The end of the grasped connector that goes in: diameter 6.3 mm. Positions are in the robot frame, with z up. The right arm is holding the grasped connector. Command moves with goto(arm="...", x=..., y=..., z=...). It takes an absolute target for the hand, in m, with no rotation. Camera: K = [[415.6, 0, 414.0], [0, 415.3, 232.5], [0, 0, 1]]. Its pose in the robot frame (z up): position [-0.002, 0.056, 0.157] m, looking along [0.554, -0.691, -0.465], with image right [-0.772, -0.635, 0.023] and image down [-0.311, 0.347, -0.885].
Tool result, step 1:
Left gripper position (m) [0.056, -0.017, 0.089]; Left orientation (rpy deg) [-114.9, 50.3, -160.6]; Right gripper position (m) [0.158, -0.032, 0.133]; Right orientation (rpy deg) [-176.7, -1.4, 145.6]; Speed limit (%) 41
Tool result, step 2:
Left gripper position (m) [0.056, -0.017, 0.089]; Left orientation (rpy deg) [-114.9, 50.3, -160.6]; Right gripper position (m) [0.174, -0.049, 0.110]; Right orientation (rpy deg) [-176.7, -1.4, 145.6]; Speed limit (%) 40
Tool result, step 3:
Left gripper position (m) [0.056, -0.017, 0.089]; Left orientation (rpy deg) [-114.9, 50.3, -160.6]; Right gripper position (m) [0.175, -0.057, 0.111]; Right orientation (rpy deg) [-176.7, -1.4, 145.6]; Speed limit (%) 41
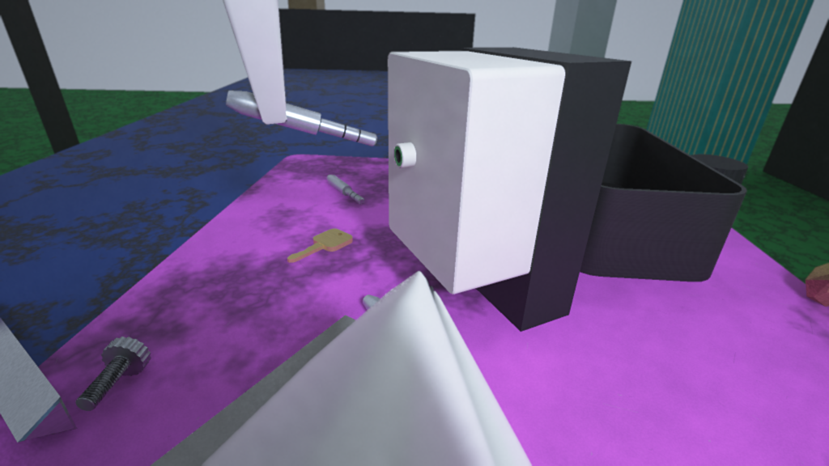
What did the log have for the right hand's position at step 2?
[0.174, -0.049, 0.110]
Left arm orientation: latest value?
[-114.9, 50.3, -160.6]
